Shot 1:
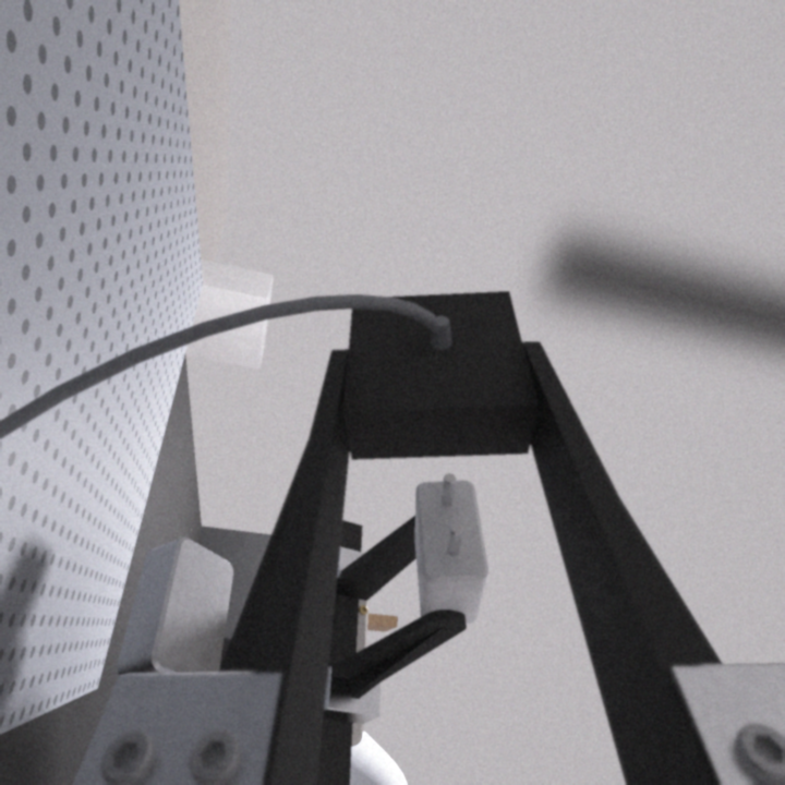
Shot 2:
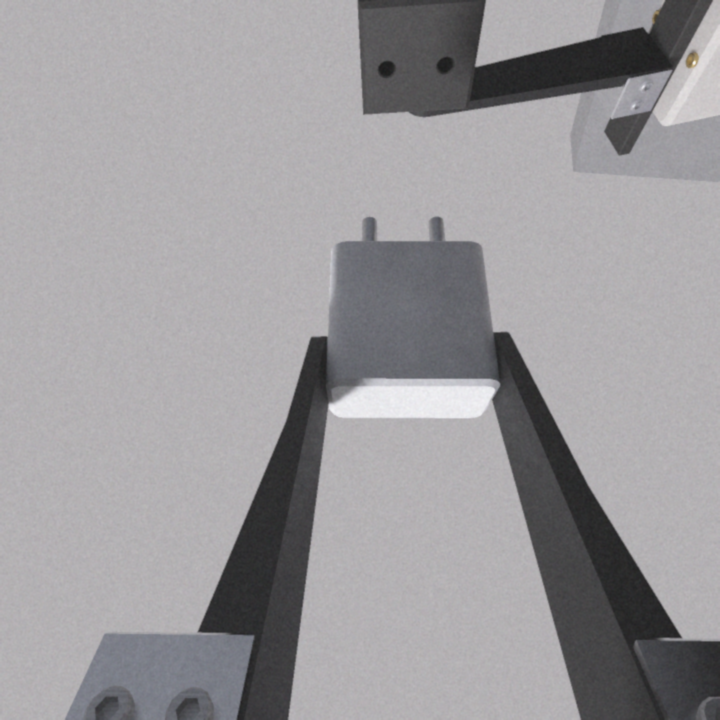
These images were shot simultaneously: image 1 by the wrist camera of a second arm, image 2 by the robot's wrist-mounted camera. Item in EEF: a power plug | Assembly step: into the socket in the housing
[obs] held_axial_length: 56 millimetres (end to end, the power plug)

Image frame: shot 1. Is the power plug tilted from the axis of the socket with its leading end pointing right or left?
Right

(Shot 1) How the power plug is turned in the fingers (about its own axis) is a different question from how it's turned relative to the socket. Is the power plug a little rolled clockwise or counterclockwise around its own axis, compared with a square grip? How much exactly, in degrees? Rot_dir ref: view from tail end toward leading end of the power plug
3 degrees clockwise

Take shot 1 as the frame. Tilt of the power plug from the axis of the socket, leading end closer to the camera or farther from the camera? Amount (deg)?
1 degree closer

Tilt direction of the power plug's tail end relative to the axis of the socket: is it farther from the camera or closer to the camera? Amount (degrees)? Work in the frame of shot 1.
1 degree farther

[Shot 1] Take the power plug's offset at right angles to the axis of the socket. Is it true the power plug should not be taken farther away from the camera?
Yes

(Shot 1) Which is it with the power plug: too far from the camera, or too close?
Too far from the camera, 8.1 mm.

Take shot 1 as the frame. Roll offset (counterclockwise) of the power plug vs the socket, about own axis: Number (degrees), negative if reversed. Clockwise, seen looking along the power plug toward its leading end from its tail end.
-2

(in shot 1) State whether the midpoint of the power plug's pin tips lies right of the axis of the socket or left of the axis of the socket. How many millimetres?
4.3 mm right

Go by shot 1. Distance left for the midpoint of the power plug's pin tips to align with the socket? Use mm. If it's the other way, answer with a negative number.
4.3
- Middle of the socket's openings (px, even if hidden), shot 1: (440, 396)
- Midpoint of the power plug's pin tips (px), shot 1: (452, 502)
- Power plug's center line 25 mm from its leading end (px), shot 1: (448, 538)
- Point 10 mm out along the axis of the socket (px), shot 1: (440, 423)
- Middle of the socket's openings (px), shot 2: (416, 67)
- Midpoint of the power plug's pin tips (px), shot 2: (402, 220)
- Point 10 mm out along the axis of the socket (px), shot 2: (418, 88)
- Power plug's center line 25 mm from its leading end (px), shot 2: (405, 293)
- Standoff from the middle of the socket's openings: 58.3 mm
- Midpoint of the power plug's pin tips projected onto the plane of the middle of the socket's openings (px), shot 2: (392, 83)
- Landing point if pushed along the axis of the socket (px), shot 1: (458, 373)

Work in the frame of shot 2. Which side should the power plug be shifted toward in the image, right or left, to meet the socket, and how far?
Right, 8.2 mm

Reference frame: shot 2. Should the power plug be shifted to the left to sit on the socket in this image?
No
